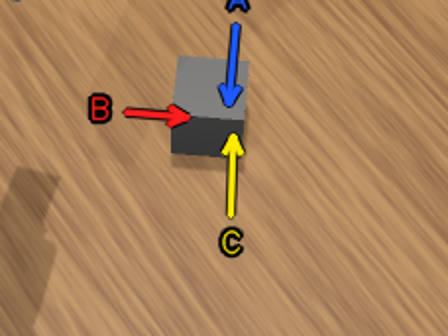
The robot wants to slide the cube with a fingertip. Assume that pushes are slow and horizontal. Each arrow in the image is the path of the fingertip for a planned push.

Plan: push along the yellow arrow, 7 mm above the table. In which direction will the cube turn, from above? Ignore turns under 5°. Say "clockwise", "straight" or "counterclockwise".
counterclockwise

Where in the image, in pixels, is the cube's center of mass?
(209, 107)

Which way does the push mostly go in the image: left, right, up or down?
up

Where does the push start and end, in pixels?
From (230, 214) to (233, 137)
